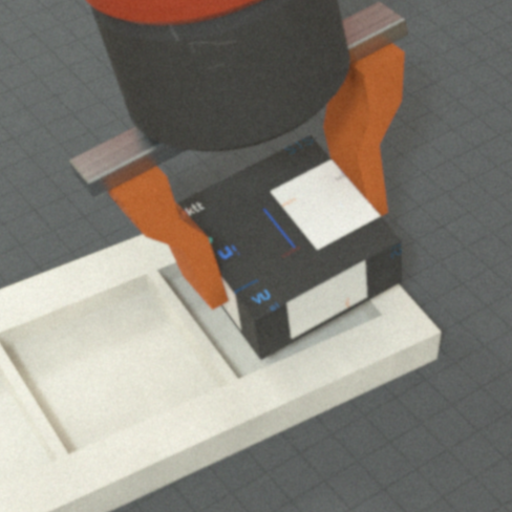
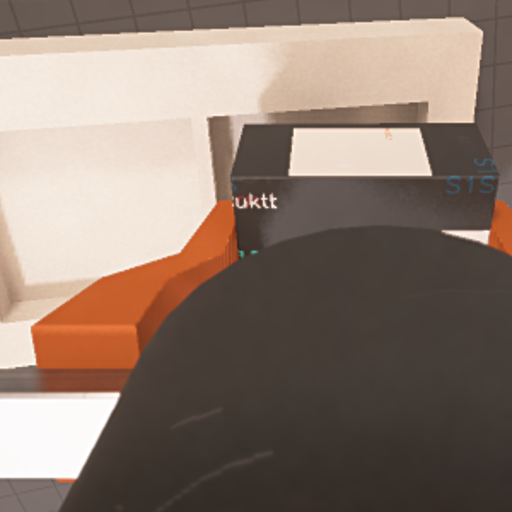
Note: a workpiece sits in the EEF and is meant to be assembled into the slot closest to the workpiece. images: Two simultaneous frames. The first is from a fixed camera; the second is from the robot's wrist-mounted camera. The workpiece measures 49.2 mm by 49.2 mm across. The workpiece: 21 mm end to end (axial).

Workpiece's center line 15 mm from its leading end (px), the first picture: (285, 235)

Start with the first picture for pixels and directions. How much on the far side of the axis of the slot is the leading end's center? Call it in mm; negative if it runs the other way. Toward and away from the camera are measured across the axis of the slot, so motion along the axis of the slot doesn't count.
4.4

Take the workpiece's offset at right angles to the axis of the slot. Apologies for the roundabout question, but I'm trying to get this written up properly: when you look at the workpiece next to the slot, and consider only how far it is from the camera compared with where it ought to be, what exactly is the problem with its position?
It's too far from the camera
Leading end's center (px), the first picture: (288, 265)
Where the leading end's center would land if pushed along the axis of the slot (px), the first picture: (288, 282)
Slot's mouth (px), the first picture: (268, 292)
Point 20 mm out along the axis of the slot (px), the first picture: (270, 245)
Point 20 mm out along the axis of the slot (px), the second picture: (336, 253)
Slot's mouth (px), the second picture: (322, 204)
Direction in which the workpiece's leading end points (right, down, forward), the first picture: [0.06, 0.59, 0.81]
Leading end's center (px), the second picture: (358, 216)
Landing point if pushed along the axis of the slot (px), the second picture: (352, 199)

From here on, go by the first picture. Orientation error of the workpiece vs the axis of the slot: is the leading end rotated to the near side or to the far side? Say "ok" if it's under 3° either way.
Far side

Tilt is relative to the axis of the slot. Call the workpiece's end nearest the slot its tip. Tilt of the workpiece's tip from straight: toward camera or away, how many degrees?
Away, 8°
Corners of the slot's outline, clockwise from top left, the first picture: (156, 269), (295, 214), (382, 315), (238, 379)
